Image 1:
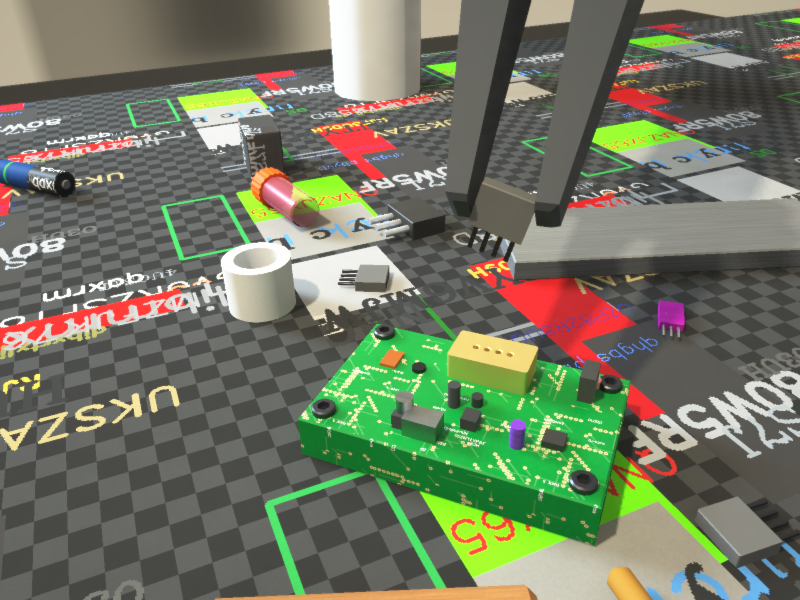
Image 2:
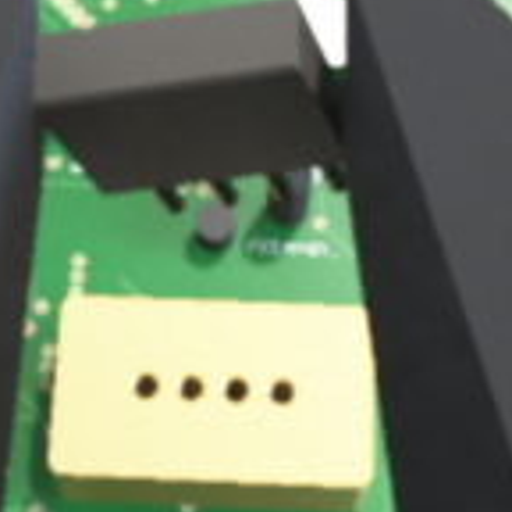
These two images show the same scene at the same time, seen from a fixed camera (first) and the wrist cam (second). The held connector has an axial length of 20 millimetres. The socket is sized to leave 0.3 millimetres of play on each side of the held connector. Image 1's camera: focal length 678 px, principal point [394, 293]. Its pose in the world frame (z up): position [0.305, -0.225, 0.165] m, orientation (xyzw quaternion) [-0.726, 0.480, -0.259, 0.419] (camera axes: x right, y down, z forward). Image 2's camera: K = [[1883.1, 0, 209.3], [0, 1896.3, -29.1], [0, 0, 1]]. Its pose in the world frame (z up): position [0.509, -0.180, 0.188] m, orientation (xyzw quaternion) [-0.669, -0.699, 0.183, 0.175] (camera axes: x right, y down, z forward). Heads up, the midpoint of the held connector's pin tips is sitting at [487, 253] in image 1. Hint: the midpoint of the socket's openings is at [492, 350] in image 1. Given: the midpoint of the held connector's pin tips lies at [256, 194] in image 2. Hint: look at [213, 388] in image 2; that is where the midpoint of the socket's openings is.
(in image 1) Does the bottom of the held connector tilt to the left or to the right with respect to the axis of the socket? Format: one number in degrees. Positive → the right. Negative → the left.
-15.3
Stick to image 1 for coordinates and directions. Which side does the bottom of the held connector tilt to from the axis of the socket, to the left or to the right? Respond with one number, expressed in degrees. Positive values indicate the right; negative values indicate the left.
-15.3
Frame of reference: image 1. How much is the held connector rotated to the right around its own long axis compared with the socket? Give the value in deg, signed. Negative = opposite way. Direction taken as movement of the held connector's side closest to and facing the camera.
3.5
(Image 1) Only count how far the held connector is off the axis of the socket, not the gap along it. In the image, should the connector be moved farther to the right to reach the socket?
Yes
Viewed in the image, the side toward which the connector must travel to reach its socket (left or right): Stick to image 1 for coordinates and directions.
Right
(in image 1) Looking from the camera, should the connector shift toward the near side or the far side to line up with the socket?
Far side
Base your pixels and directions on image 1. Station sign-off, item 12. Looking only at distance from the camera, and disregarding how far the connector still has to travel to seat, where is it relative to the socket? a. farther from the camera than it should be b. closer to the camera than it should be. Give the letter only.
b
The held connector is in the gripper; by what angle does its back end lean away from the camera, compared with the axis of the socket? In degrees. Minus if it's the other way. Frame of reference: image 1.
-4.1
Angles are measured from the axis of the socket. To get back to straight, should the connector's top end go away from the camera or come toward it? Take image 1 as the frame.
Away
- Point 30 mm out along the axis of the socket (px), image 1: [498, 262]
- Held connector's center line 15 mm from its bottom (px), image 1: [505, 206]
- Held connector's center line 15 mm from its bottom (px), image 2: [188, 91]
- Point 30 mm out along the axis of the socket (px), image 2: [214, 246]
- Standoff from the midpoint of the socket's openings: 33.3 mm
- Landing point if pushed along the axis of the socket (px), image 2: [247, 361]
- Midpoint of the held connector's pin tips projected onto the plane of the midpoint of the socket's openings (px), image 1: [482, 352]
